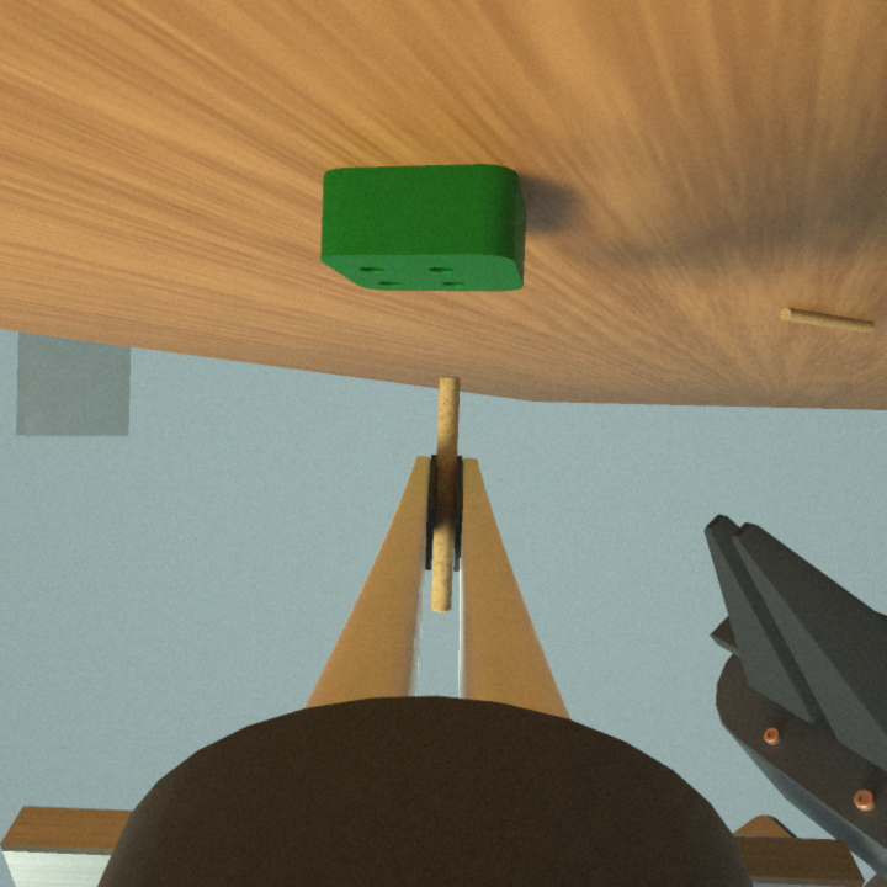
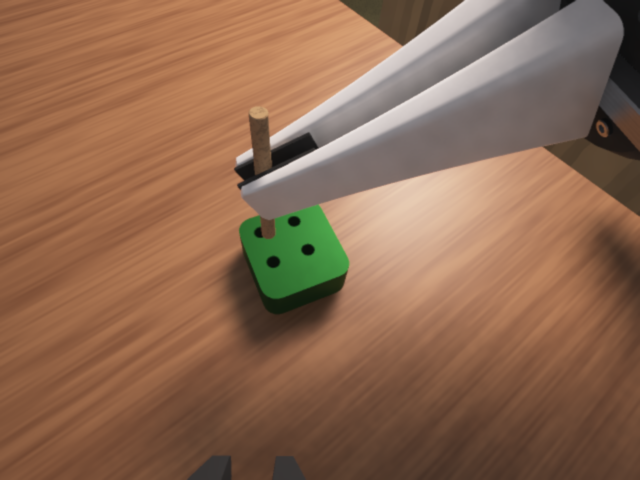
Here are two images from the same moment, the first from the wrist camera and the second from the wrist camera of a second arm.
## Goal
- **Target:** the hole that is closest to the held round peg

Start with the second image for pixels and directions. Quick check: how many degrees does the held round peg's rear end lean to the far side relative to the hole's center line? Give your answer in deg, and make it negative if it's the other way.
0
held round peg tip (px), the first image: (450, 377)
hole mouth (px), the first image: (453, 284)
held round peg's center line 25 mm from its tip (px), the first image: (445, 482)
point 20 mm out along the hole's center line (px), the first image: (450, 370)
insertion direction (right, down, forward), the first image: [0.04, -1.00, -0.03]
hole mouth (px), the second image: (273, 261)
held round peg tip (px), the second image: (268, 233)
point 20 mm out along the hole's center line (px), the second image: (271, 235)
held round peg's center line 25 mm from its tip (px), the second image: (265, 190)
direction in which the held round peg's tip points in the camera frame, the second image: [-0.06, 0.52, 0.85]
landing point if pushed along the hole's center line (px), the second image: (271, 262)
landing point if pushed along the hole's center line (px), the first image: (453, 284)
